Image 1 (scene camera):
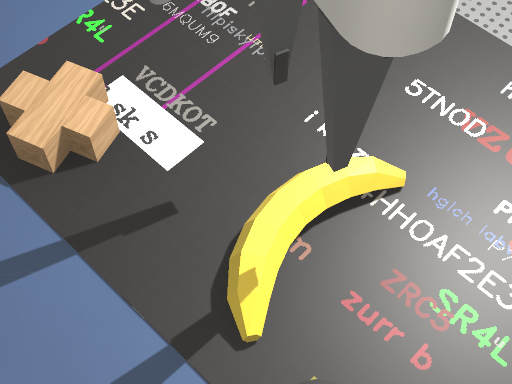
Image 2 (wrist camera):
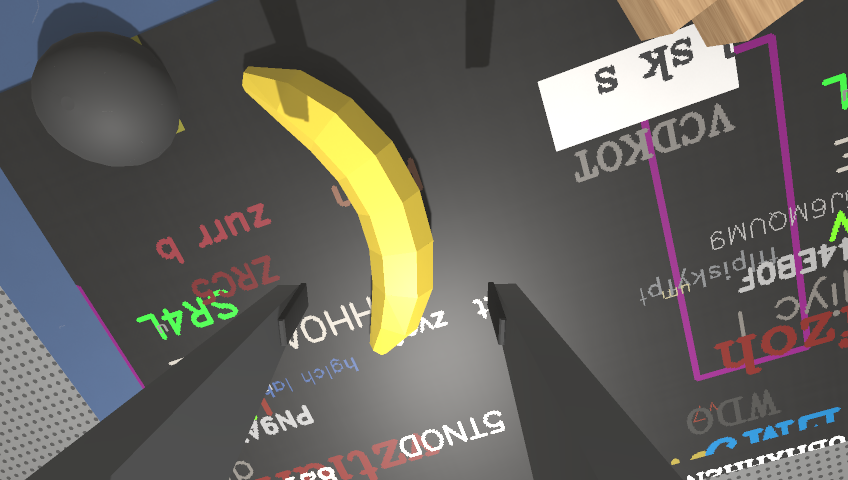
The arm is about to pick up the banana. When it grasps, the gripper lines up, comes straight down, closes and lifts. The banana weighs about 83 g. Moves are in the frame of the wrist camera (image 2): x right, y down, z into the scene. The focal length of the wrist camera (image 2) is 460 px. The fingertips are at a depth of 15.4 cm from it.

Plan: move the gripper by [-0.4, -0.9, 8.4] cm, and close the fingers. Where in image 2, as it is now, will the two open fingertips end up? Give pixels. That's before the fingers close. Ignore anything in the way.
[341, 257] and [457, 256]

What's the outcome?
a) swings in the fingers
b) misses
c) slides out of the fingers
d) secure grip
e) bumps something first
d

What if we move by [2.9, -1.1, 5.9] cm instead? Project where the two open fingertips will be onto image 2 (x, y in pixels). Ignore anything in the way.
[401, 256] and [531, 255]

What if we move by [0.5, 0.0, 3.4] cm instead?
[340, 284] and [487, 283]

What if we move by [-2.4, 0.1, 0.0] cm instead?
[235, 297] and [414, 296]

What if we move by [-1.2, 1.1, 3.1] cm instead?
[296, 313] and [445, 312]
